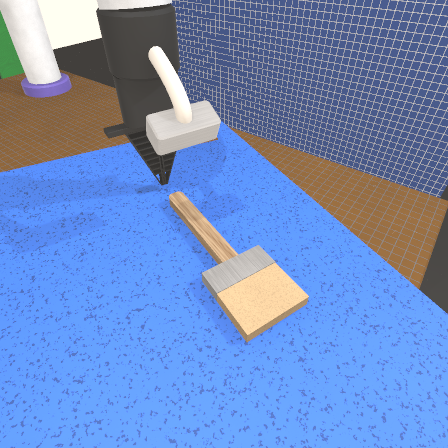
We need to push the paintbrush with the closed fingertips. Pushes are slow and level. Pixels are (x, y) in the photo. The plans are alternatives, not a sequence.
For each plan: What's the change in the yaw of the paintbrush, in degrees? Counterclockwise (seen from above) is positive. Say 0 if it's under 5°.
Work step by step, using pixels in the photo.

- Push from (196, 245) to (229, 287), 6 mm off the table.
Center of mass: (231, 263)
Looking along the push, its line passes 17 mm right of the center of mass.
Pushing on the right turns it counterclockwise.
Answer: 6

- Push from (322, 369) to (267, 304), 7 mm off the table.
Center of mass: (231, 263)
The line of the push goes through the center of mass.
That leaves almost no lever to turn it.
Answer: 0

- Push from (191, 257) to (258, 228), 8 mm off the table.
Center of mass: (231, 263)
Looking along the push, its line passes 26 mm left of the center of mass.
Pushing on the left turns it clockwise.
Answer: -41

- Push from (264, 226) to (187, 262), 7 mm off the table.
Center of mass: (231, 263)
Looking along the push, its line passes 24 mm right of the center of mass.
Pushing on the right turns it counterclockwise.
Answer: 33

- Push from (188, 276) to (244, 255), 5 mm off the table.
Center of mass: (231, 263)
Looking along the push, its line passes 5 mm left of the center of mass.
Pushing on the left turns it clockwise.
Answer: -10

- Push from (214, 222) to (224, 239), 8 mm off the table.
Center of mass: (231, 263)
Looking along the push, its line passes 6 mm left of the center of mass.
The fingertip meets that side 80° from head-on, so it slides along it, and the force ends up near the center of mass.
Answer: 0
